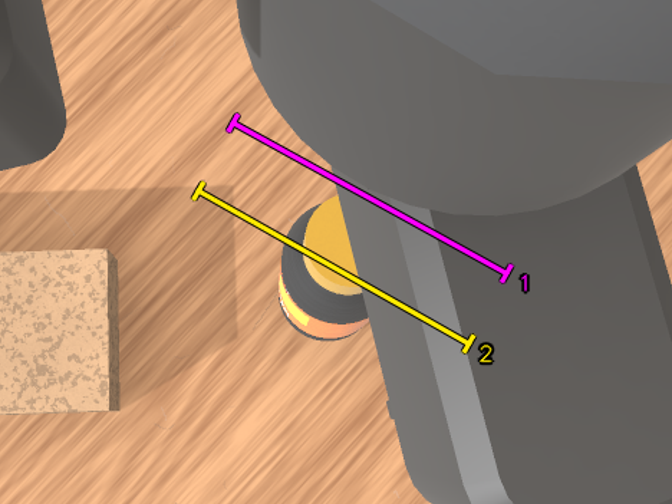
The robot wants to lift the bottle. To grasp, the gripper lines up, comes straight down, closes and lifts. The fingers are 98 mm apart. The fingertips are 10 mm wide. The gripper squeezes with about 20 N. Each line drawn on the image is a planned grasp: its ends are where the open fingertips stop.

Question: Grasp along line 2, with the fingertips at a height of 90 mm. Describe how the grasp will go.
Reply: It's held firmly, and lifts cleanly.
